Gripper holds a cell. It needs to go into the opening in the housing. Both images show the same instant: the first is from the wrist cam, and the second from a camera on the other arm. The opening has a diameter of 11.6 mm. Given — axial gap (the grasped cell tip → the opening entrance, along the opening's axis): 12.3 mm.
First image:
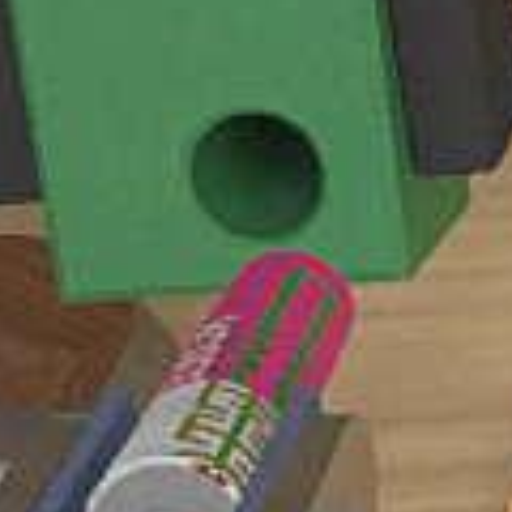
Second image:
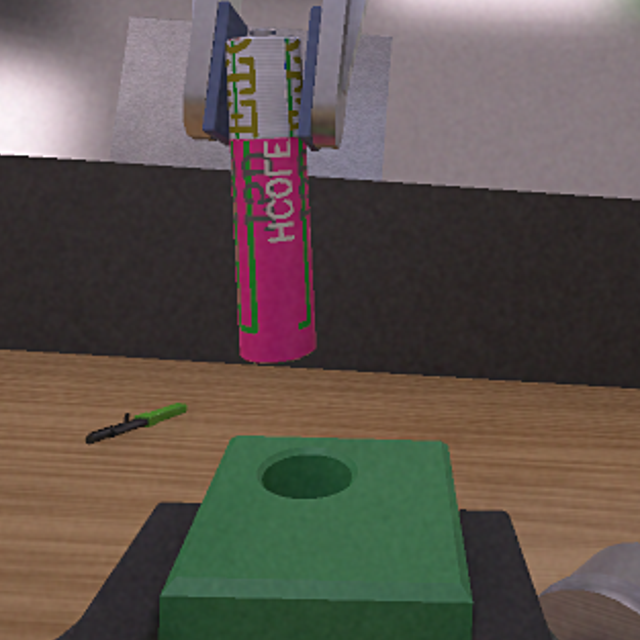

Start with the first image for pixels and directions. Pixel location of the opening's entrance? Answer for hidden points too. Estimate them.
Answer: (254, 178)
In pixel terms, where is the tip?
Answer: (290, 309)
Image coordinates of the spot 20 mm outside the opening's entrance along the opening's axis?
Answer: (179, 239)
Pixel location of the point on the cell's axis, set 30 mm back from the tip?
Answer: (213, 449)
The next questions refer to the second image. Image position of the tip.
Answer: (278, 352)
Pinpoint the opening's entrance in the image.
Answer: (307, 471)
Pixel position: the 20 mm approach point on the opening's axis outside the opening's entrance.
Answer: (313, 318)
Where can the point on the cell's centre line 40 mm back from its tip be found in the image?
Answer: (264, 67)
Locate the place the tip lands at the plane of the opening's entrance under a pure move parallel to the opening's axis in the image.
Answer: (275, 438)
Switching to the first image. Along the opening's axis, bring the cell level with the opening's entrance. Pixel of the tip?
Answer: (329, 268)
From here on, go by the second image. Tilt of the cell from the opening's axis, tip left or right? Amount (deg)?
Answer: Right, 5°
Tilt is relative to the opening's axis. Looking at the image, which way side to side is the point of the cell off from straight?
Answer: Right
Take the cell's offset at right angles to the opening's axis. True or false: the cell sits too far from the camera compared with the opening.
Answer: True
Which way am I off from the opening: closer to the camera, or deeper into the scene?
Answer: Deeper into the scene.
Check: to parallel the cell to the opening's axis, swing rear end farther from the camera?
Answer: No
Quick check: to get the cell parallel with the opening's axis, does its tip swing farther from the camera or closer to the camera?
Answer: Farther
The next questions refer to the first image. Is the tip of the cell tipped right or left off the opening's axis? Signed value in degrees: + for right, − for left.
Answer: -5
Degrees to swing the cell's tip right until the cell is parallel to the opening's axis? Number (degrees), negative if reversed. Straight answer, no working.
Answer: 5
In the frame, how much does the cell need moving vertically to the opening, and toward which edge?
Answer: 8.2 mm, toward the top edge
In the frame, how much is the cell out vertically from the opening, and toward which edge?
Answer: 8.2 mm, toward the bottom edge
